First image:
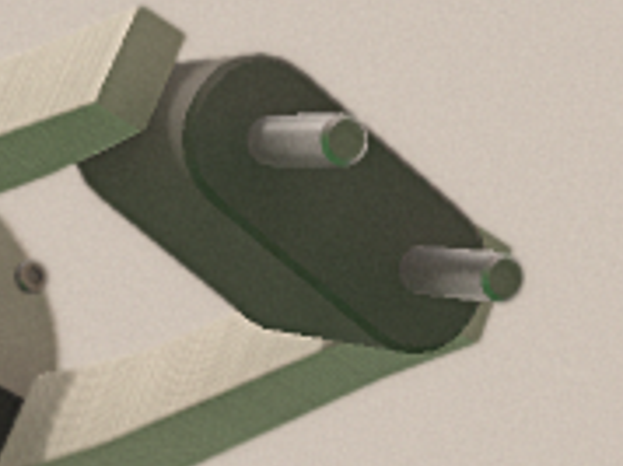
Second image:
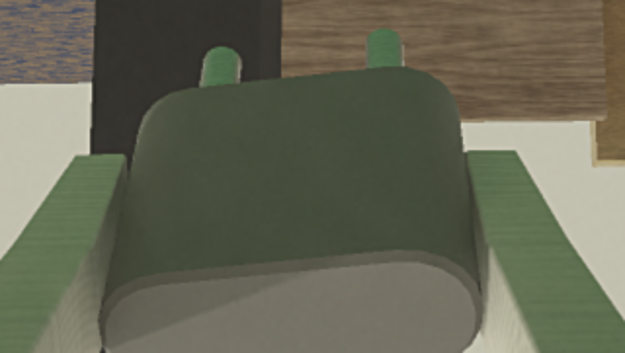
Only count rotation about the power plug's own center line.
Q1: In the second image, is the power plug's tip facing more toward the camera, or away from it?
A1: away

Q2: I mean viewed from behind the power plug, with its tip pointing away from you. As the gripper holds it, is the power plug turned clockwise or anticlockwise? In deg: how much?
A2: anticlockwise, 7°
